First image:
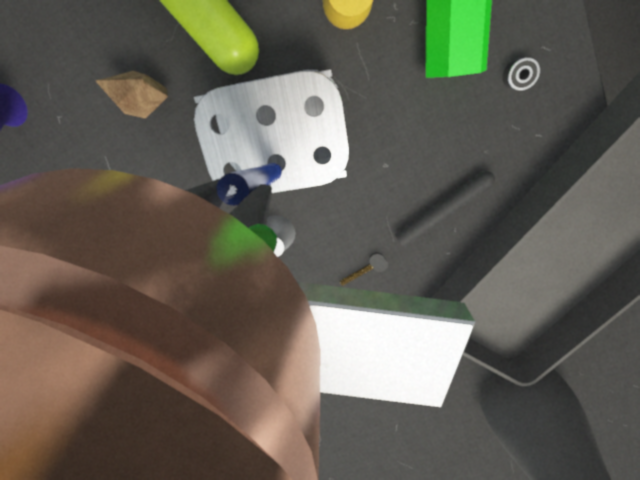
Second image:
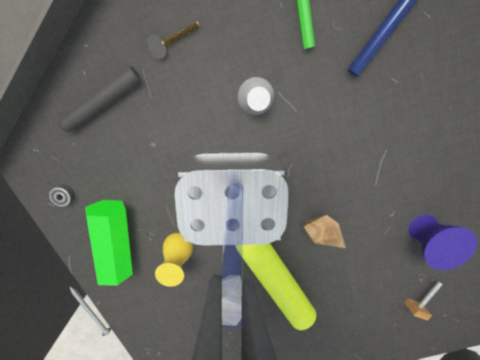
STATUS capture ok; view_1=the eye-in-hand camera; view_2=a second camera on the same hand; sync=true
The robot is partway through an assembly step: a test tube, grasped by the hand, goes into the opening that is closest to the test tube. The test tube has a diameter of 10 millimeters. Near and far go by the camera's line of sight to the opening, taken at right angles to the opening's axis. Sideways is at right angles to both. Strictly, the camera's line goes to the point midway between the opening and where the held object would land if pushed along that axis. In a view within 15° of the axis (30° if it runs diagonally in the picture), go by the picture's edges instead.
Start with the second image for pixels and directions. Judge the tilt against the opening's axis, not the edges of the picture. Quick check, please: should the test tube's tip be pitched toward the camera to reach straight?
No
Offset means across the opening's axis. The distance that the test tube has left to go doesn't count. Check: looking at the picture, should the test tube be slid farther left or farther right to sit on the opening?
Farther left
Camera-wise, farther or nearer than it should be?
Nearer
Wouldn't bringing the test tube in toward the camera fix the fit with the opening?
No
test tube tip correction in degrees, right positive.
-2
